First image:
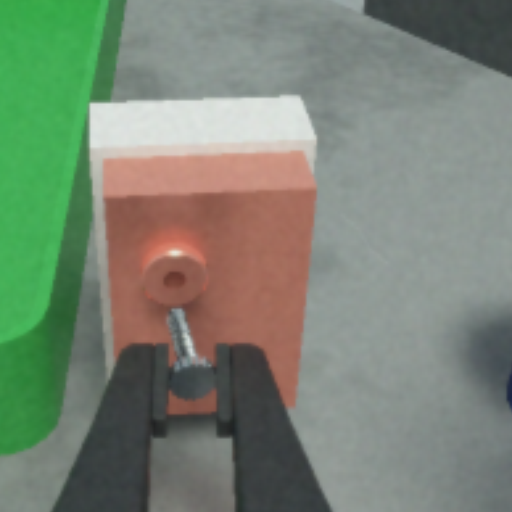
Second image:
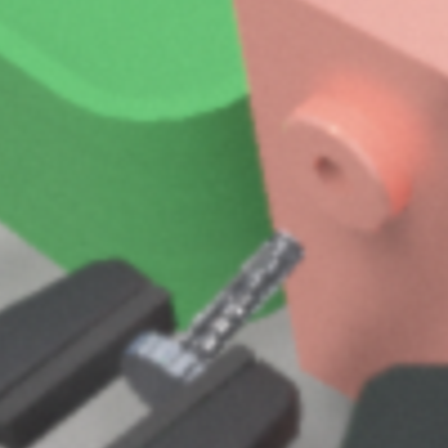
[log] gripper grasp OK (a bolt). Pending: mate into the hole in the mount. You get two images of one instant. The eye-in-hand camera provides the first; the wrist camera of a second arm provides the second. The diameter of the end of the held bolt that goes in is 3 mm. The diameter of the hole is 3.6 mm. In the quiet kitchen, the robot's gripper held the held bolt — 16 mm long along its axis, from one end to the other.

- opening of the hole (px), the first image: (174, 280)
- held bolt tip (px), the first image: (175, 315)
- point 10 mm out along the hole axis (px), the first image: (179, 318)
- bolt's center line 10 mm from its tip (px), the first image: (186, 355)
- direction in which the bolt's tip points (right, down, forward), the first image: [-0.17, -0.64, 0.75]
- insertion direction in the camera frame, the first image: [-0.08, -0.64, 0.76]
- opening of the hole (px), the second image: (332, 176)
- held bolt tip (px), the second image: (290, 244)
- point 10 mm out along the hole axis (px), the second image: (243, 258)
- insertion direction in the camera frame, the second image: [0.62, -0.63, 0.48]
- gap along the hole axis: 5.1 mm
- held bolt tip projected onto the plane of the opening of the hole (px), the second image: (335, 203)
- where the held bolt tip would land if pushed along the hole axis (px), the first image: (173, 296)
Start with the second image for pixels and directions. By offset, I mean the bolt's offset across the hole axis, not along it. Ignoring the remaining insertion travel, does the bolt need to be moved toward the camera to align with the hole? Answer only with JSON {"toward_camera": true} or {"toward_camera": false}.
{"toward_camera": true}
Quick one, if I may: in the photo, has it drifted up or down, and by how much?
Down, 1.6 mm
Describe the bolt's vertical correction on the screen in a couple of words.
Move it up
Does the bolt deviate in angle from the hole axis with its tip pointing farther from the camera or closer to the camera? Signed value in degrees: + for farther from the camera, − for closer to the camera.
3
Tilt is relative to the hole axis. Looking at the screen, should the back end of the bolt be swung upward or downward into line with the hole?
upward
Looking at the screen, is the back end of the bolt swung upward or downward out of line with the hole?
downward
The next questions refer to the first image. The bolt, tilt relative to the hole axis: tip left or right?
left
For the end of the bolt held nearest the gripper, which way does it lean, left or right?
right
